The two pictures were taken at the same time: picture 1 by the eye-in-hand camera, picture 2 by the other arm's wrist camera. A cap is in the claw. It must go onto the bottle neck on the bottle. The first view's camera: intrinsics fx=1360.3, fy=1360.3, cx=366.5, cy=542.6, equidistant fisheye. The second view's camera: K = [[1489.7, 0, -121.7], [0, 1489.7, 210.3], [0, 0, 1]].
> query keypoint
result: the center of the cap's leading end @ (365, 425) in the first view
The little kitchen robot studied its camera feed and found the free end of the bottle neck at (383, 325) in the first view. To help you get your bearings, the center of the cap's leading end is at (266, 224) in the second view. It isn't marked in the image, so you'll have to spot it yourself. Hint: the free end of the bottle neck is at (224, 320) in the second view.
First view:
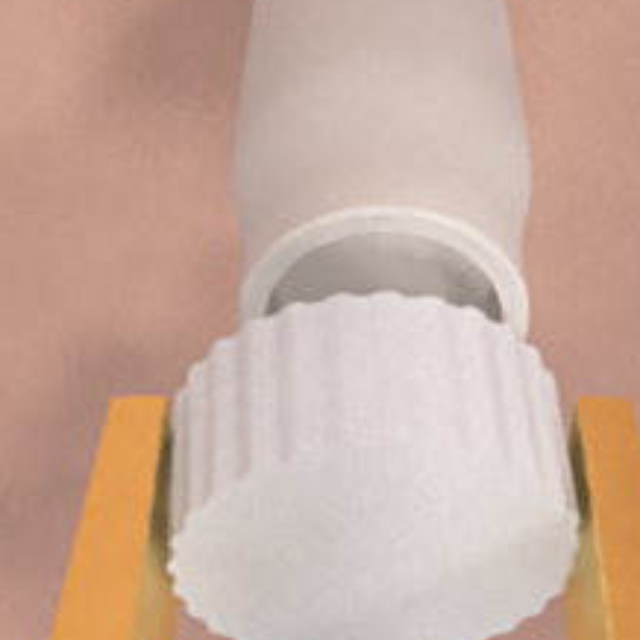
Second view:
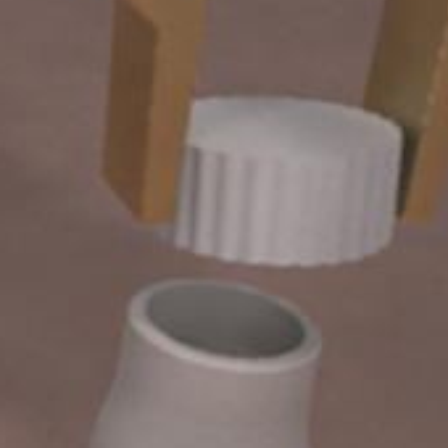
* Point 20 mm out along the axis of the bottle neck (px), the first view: (385, 460)
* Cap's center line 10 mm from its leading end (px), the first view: (372, 510)
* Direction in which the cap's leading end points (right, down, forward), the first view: [-0.06, -0.84, 0.54]
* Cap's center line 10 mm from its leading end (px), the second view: (270, 164)
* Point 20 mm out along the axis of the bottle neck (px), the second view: (245, 209)
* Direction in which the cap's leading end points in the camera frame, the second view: [0.01, 0.95, 0.31]
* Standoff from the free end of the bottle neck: 19.1 mm
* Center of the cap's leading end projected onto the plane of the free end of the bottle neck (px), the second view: (245, 331)
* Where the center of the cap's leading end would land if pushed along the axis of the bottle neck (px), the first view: (365, 298)

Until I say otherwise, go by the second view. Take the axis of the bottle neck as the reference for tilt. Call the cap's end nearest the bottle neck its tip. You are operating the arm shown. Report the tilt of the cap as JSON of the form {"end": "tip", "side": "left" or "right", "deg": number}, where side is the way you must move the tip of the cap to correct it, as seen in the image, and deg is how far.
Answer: {"end": "tip", "side": "left", "deg": 6}

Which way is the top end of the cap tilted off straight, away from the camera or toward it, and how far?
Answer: Away from the camera, 4 degrees

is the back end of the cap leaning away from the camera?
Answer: yes

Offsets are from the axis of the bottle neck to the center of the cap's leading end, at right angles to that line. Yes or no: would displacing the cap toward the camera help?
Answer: No

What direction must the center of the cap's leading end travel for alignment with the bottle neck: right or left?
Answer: Left

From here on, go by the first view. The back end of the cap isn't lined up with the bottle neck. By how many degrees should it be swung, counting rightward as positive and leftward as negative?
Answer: -4°

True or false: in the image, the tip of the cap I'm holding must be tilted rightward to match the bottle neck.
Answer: True
